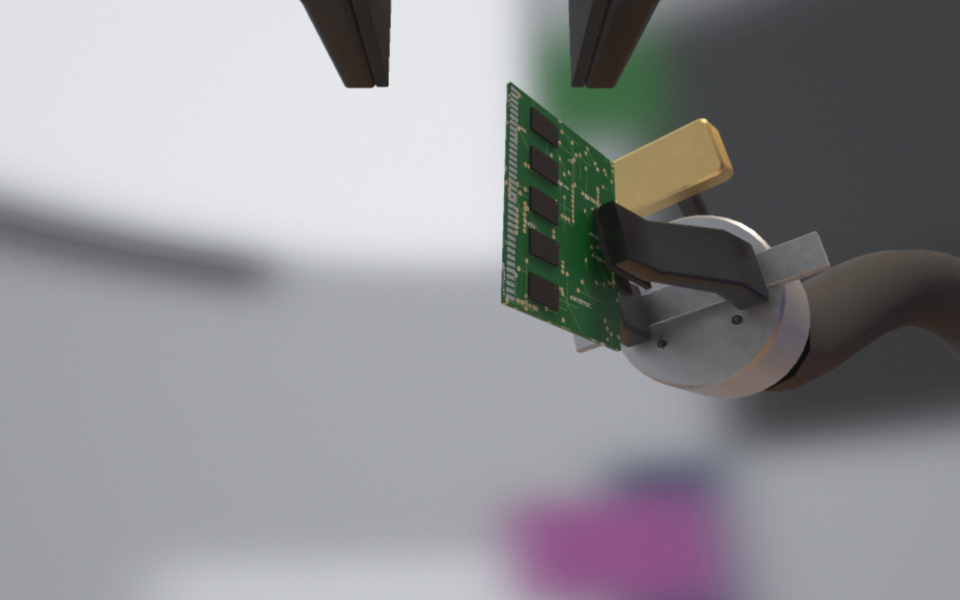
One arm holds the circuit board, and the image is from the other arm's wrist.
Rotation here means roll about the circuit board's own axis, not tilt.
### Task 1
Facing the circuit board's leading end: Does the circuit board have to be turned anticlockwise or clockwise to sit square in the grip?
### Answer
anticlockwise
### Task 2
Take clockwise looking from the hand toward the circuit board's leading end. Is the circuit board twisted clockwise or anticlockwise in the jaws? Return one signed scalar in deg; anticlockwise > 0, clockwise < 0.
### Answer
10.0
